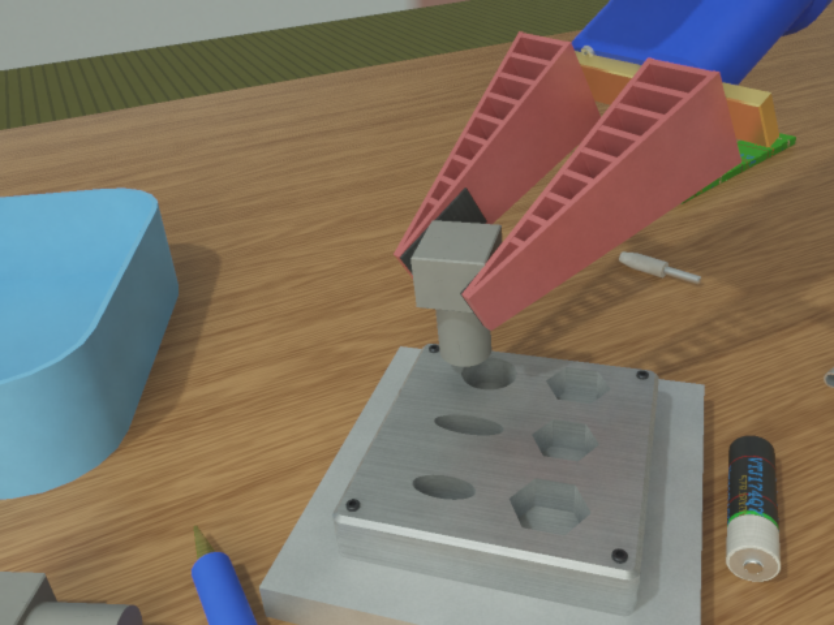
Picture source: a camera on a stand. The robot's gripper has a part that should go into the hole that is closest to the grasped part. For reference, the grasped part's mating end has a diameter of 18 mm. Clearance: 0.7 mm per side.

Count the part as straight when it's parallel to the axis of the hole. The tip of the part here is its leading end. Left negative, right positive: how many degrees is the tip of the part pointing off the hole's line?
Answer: 2°
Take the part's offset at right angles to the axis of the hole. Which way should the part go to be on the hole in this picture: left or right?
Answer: right
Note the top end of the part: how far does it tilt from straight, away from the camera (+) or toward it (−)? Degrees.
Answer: -5°
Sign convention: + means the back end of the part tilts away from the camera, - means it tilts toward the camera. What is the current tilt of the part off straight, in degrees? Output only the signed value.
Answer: -5
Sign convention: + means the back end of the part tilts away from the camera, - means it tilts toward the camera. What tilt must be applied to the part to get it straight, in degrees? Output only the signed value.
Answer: +5
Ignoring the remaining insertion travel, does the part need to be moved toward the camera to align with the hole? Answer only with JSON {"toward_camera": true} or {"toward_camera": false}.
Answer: {"toward_camera": true}
